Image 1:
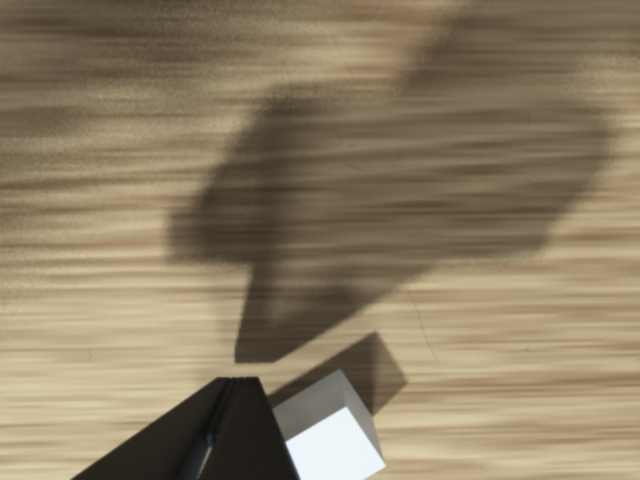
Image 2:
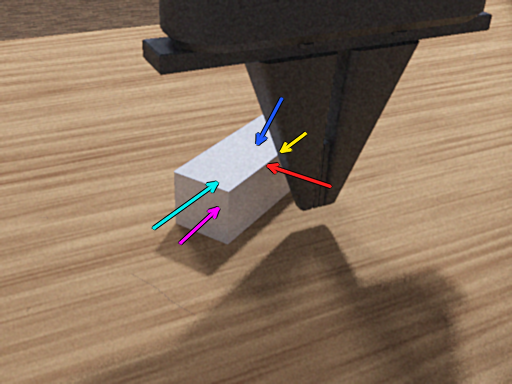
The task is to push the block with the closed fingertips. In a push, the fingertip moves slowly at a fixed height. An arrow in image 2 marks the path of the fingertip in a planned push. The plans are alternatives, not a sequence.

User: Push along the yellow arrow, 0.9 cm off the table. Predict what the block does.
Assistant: It slides along with almost no turn.

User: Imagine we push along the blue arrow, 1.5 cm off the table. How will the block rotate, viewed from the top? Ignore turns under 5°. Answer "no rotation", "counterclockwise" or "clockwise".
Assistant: no rotation

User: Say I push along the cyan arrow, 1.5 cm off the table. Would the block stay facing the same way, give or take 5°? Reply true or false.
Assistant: true
